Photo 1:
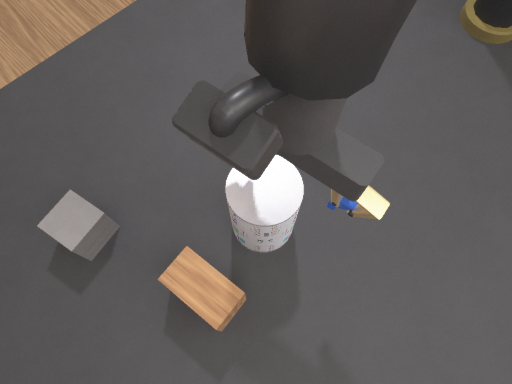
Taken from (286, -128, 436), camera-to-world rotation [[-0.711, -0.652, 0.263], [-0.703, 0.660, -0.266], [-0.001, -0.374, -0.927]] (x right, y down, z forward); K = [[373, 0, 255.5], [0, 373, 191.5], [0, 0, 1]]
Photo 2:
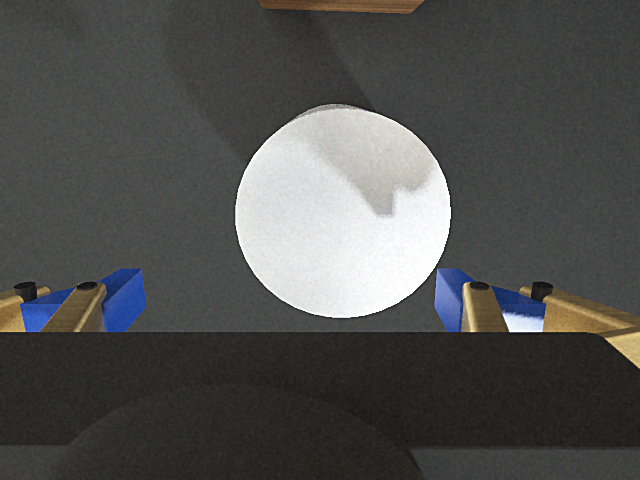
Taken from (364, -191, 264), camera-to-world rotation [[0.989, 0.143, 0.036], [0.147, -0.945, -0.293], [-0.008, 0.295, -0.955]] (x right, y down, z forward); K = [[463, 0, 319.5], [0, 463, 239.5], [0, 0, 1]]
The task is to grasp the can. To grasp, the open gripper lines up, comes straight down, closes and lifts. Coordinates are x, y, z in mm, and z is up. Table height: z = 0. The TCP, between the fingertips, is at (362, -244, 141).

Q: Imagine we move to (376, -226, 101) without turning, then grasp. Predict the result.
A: It's held firmly, and lifts cleanly.

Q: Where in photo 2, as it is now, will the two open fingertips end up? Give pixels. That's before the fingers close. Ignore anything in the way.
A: (226, 203) and (460, 203)

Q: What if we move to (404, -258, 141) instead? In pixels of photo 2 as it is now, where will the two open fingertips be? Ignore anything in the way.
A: (285, 350) and (566, 350)

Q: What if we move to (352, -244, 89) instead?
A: (168, 233) and (380, 232)

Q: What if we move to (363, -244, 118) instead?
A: (175, 261) and (425, 261)
